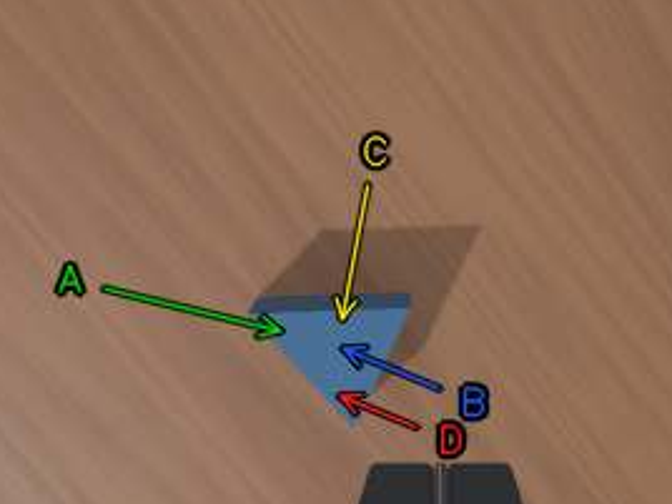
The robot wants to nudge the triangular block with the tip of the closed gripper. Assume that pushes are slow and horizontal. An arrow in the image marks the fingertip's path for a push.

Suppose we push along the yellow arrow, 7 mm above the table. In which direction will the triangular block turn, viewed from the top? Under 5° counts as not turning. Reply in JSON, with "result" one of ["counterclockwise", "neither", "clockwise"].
{"result": "neither"}
